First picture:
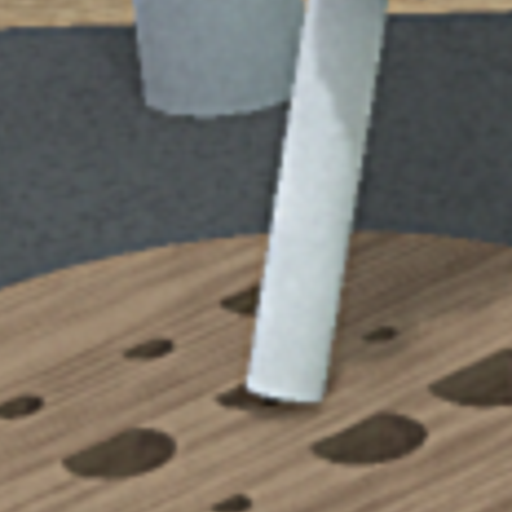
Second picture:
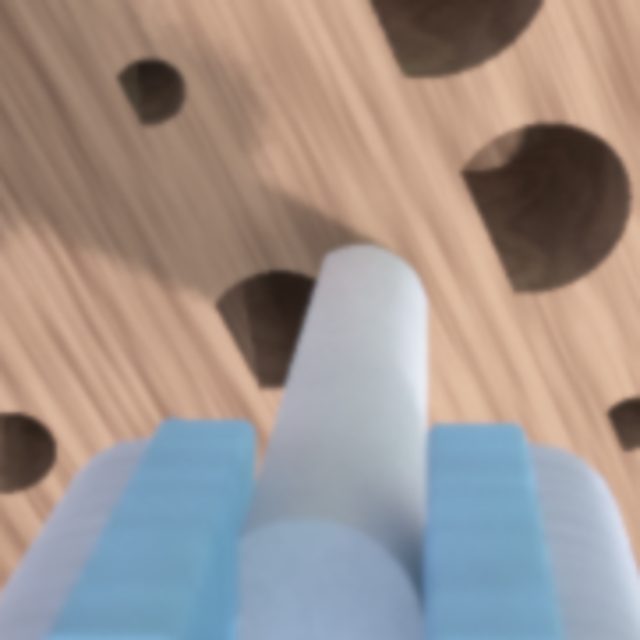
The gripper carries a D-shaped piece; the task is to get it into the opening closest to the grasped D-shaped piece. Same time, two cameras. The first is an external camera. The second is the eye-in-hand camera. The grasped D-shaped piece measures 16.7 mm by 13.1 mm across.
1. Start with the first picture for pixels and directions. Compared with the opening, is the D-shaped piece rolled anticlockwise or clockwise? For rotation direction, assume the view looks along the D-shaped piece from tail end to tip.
clockwise
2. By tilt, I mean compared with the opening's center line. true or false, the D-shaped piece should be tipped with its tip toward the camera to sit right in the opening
false
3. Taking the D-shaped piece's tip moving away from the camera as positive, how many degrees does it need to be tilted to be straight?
16°
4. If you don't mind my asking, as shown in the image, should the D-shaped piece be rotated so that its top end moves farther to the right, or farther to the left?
Its top end should move 15° farther to the left.
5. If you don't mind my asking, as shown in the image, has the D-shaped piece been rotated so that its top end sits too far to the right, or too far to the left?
Its top end sits 15° too far to the right.
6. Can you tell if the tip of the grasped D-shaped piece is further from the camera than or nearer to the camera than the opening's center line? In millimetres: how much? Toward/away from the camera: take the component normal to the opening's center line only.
nearer, 9.5 mm
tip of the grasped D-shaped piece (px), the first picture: (284, 393)
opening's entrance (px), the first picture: (253, 391)
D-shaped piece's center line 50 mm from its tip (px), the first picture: (321, 161)
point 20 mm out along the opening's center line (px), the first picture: (243, 308)
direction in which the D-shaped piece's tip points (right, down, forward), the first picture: [-0.15, 0.95, 0.28]
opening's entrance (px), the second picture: (274, 330)
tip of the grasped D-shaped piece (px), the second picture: (361, 309)
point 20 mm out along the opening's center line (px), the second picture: (292, 423)
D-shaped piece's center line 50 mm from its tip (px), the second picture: (341, 428)
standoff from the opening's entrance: 3.2 mm
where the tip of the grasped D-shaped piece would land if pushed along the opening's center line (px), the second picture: (357, 296)
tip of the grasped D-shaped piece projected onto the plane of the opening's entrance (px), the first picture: (285, 406)
